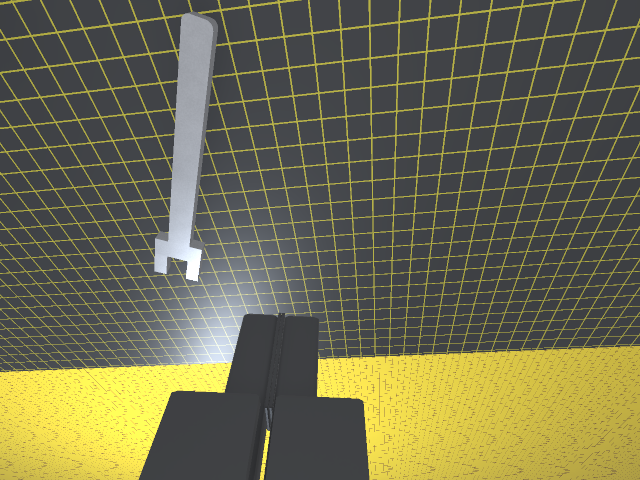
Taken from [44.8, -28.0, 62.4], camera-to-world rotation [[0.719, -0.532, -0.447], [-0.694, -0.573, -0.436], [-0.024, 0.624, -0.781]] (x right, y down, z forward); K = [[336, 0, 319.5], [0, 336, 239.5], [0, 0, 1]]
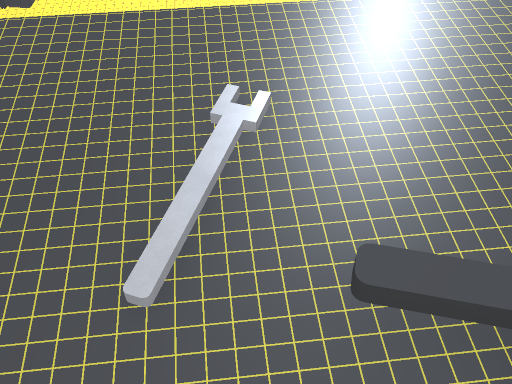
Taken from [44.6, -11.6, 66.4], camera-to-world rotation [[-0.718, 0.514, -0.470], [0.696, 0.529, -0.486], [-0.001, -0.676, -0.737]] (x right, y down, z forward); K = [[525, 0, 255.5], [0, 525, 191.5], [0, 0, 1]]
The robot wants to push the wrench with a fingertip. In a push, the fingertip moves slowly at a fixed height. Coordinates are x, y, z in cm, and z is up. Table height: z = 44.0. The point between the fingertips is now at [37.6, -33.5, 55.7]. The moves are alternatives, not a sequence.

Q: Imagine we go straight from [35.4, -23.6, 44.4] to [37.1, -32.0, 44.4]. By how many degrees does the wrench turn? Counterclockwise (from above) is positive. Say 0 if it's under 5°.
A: -41

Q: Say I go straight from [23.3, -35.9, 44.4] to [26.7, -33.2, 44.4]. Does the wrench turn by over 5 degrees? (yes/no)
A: no

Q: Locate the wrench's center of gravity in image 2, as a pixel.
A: [207, 169]

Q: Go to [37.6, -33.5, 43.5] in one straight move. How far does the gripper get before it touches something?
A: About 11.8 cm

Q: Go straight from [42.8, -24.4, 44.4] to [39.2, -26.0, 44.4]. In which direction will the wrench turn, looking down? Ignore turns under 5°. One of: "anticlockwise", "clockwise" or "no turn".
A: no turn

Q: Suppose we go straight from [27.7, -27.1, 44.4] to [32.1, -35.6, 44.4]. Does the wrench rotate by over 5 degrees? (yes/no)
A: yes

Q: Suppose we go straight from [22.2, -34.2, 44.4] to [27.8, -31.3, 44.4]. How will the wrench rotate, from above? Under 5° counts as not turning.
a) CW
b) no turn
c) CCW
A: b

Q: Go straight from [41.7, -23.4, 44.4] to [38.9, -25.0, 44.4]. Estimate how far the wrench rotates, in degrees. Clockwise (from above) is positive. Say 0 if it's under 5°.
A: 0

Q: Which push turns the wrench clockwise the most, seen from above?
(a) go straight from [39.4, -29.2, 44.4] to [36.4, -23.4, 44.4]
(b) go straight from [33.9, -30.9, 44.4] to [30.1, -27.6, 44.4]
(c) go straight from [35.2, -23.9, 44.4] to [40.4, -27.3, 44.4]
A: (c)

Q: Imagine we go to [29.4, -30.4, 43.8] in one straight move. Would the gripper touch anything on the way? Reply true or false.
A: true

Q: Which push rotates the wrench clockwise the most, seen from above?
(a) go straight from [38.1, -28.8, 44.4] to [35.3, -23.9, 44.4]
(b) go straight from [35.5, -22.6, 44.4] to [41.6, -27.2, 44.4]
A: (b)
